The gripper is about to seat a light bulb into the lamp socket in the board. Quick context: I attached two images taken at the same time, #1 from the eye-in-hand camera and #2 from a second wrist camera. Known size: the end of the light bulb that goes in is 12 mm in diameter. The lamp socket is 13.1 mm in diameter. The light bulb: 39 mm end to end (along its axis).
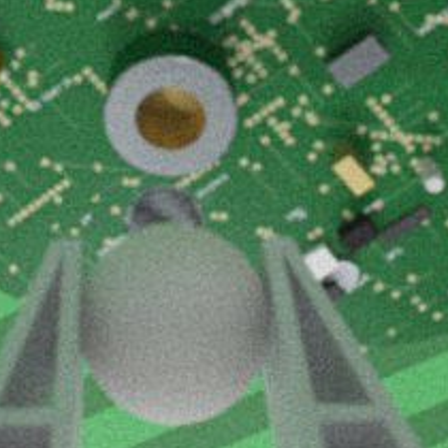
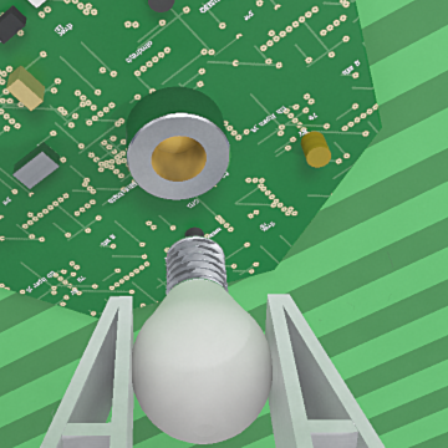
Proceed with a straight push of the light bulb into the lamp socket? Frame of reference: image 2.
No. Tilt the light bulb's rear end 3° to the right and 3° toward the viewer, pivoting on its leading end. Move the light bulb 0.7 mm to the left and 0.8 mm toward the viewer. Then slide it straight in.
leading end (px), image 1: [164, 217]
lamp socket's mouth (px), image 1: [170, 119]
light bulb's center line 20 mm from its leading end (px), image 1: [171, 291]
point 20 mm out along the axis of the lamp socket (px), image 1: [170, 177]
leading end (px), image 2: [195, 255]
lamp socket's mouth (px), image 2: [178, 159]
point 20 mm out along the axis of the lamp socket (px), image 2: [185, 212]
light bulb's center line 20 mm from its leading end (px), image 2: [199, 336]
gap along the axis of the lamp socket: 32.9 mm
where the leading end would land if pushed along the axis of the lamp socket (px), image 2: [182, 161]
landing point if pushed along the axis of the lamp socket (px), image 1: [166, 115]
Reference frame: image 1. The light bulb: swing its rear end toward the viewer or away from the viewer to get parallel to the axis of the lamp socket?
away
